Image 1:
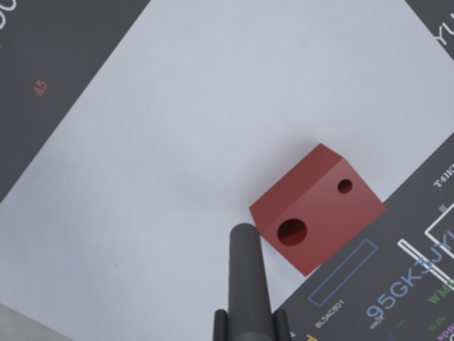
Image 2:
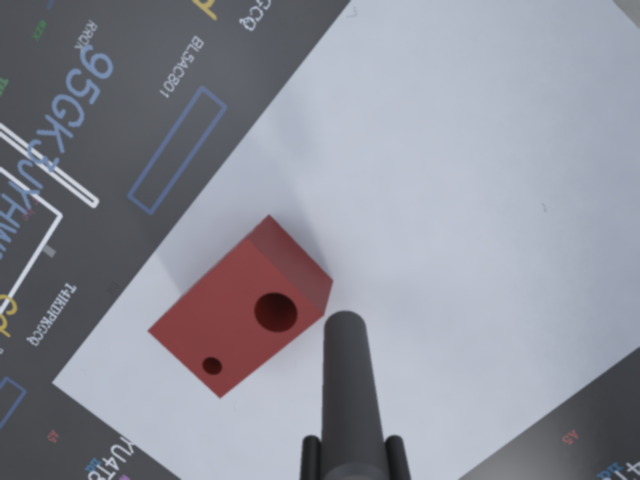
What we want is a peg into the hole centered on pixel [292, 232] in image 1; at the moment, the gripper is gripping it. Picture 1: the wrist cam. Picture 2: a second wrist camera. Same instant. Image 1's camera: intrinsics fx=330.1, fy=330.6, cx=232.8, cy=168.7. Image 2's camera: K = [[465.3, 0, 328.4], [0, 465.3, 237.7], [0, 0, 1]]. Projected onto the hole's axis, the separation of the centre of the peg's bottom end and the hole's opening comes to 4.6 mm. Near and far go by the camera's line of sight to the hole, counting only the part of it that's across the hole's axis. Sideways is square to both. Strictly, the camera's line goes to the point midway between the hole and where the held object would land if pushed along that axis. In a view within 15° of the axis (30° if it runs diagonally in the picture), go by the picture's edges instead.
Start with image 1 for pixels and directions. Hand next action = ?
Tilt the peg's rear end 6 degrees right and 3 degrees farther from the camera, pivoting on its tip. Shift the peg 27.5 mm right and 14.7 mm farther from the camera. Then guide it straight in.
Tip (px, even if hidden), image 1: (244,234)
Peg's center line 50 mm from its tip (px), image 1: (248,289)
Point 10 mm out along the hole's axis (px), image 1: (296,240)
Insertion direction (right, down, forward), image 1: [-0.11, -0.31, 0.94]
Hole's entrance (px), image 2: (275,312)
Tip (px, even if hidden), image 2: (344,327)
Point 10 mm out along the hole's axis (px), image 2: (270,323)
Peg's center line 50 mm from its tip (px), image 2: (349,402)
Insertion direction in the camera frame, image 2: [0.11, -0.31, 0.95]
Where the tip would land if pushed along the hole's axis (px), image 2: (345,322)
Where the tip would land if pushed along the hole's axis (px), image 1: (243,231)
